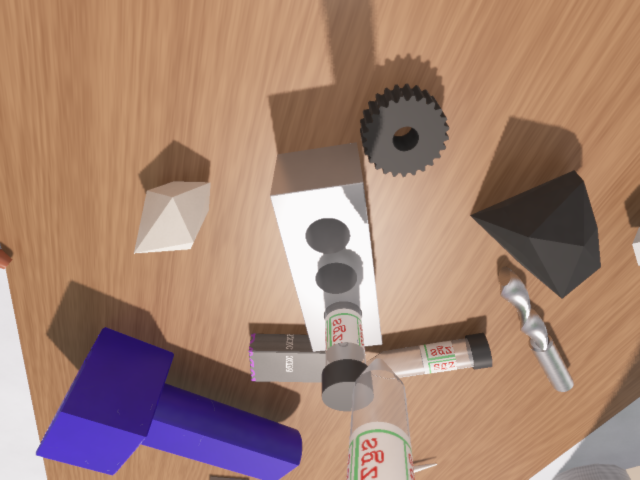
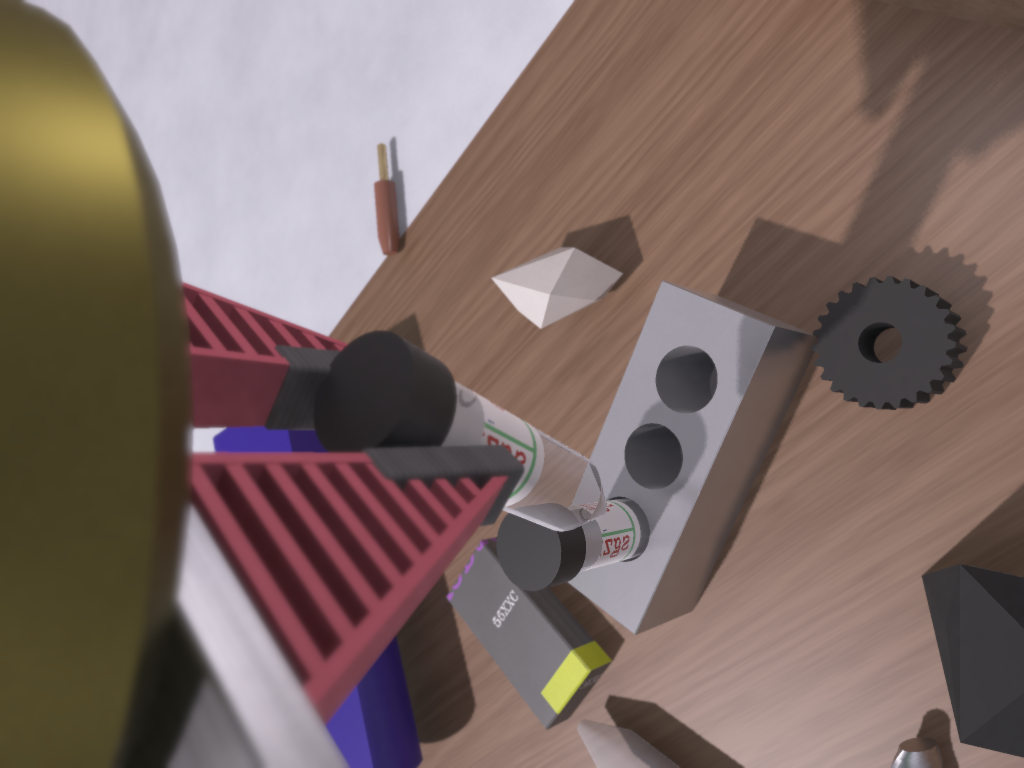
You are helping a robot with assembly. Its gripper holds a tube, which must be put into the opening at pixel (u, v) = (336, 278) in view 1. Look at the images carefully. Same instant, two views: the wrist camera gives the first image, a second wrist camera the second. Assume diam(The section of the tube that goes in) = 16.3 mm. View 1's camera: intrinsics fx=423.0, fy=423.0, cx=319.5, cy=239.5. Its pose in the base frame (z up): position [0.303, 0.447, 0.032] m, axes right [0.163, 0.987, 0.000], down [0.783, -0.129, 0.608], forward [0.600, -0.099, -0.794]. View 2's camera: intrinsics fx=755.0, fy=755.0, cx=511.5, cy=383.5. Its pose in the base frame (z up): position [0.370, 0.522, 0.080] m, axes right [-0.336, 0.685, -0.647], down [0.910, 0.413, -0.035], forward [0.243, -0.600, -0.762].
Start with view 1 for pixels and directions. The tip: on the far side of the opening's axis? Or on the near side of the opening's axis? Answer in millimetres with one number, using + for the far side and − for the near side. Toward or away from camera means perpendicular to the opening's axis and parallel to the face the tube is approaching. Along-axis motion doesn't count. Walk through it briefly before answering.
View 1: tip at (378,363), opening at (336,278)
View 2: tip at (598,507), opening at (652,456)
Let g be the gap along the axis, d the offset away from view 1's camera, and s the offset to the right in view 1
s ≈ 13.3 mm
In view 1 it looks 29.6 mm out along the axis: 0.68 g + 0.73 d - 0.04 s = 29.6
In view 2 it looks 10.3 mm across the axis (down is positive): 0.82 d + 0.57 s = 10.3
Solving: g = 40.8 mm, d = 3.3 mm
Answer: 3.3
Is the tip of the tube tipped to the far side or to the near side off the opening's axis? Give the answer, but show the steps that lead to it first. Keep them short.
If it were straight, the tube would be seen about 54° from end-on
It's seen about 36° from end-on
Its tail end leans 54 - 36 = 18° to the near side, so its tip points to the far side
Answer: far side
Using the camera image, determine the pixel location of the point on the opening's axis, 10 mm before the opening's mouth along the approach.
(336,295)
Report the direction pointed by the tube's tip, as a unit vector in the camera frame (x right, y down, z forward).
[0.12, -0.34, 0.93]
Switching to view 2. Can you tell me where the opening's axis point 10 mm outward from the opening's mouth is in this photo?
(633,457)
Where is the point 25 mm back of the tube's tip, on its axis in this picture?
(538,478)
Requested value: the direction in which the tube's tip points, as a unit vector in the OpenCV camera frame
[0.55, 0.35, 0.76]
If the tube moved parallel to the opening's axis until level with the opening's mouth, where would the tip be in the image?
(687,493)
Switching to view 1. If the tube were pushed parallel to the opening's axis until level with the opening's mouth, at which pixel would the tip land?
(367,281)
